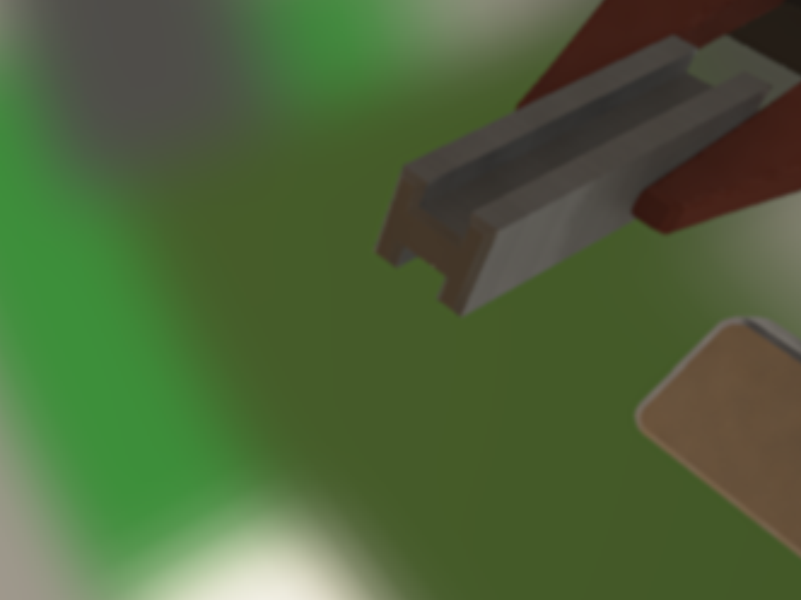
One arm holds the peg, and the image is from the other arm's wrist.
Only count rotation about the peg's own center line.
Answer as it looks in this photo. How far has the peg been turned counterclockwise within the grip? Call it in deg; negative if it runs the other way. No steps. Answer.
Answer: 3
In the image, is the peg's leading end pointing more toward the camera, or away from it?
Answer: toward
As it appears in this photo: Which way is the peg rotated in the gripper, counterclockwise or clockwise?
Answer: counterclockwise
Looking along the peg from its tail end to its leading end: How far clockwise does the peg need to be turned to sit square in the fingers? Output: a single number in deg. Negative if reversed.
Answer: -3
